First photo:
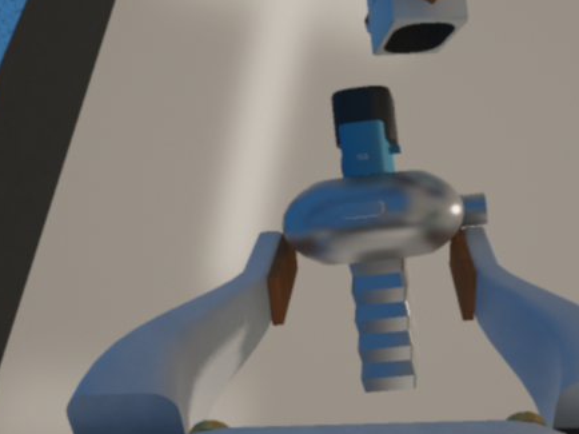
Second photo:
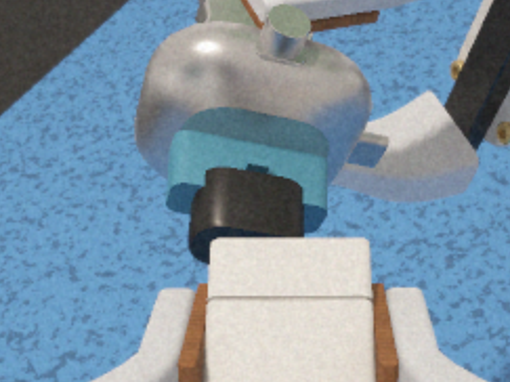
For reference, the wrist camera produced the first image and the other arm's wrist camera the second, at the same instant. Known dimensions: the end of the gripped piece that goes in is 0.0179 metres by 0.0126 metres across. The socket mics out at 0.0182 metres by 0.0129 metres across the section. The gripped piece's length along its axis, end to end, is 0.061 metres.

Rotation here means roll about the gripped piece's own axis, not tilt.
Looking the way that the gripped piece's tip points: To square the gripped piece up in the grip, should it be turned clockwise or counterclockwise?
clockwise
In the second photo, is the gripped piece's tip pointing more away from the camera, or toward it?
toward
